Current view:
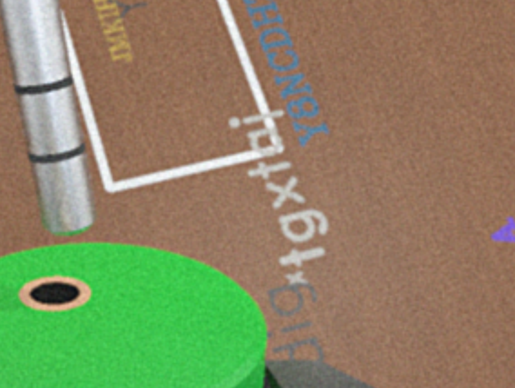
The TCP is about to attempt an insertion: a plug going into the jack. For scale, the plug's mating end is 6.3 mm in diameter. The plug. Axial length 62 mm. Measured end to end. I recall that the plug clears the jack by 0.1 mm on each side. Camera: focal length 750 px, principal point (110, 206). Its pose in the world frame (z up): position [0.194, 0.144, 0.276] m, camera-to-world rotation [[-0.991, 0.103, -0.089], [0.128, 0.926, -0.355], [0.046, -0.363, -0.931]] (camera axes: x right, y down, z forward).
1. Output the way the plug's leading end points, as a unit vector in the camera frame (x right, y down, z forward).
[0.15, 0.92, 0.37]
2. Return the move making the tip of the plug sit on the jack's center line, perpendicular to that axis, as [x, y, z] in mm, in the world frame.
[1.8, -4.4, -4.6]
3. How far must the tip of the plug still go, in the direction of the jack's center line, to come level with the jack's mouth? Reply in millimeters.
11.7 mm
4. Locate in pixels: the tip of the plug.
(71, 227)
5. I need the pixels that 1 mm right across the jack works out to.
7.9
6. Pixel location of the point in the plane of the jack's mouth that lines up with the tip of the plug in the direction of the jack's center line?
(72, 317)
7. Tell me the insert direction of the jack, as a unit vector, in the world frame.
[0.07, 0.73, -0.68]
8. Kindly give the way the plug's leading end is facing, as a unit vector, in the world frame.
[-0.09, 0.74, -0.67]
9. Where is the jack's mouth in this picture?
(55, 293)
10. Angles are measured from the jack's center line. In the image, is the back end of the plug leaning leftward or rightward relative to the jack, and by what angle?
Leftward, 9°
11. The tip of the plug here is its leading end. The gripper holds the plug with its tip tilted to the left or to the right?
The tip is tilted to the right.
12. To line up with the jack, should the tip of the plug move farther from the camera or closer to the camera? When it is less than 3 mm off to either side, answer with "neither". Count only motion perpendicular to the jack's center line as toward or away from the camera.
farther
